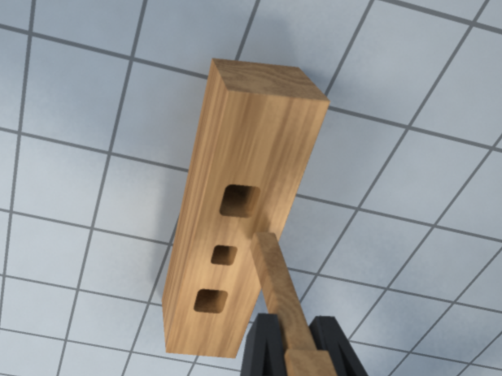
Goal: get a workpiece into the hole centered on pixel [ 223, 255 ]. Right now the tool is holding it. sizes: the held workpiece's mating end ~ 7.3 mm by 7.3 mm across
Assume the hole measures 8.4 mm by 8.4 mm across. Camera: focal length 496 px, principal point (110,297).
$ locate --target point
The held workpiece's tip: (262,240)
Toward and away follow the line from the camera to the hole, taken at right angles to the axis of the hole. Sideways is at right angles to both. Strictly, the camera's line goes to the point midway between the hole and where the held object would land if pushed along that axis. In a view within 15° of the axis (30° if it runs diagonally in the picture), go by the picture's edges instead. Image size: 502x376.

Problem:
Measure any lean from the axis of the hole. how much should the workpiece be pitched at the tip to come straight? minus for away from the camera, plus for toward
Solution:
-3°
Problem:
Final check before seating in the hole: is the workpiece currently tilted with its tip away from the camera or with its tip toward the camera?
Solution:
It is tilted with its tip 3° toward the camera.
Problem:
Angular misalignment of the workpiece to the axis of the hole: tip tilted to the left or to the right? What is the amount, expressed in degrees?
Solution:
Right, 2 degrees
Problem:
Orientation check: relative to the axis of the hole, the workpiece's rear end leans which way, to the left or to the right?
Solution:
Left
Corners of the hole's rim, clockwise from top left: (215,244), (238,246), (232,265), (209,263)
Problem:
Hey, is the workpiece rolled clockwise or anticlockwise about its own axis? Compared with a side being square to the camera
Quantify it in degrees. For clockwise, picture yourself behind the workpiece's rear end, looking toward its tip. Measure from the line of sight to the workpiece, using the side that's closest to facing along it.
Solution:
Clockwise, 27 degrees
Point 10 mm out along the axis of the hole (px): (228,272)
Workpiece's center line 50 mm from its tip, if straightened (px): (301,345)
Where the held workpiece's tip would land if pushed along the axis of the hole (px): (260,234)
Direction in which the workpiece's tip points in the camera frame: [0.03, -0.68, 0.73]
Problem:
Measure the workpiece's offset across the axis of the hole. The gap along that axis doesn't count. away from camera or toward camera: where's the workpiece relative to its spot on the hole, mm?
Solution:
toward camera, 4 mm
